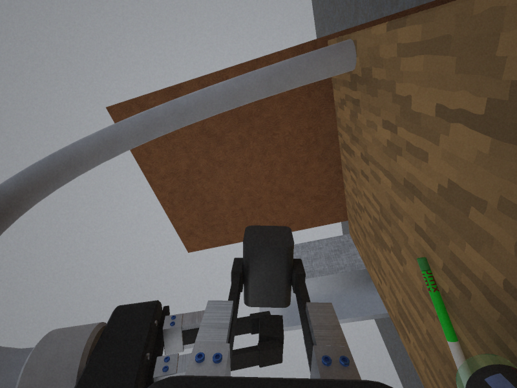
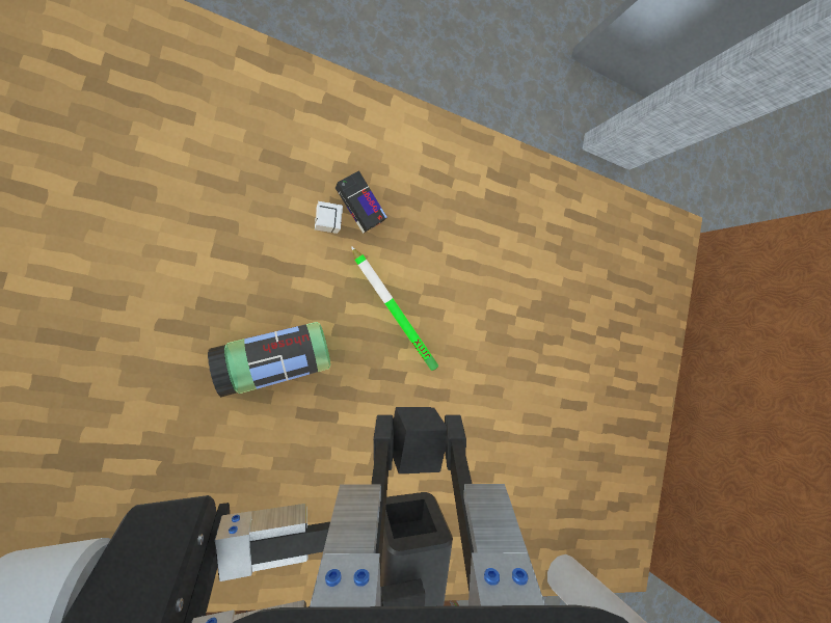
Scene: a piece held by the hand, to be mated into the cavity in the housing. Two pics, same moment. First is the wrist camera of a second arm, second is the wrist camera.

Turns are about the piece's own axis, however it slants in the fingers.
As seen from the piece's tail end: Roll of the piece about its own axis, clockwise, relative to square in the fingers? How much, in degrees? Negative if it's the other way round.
-16
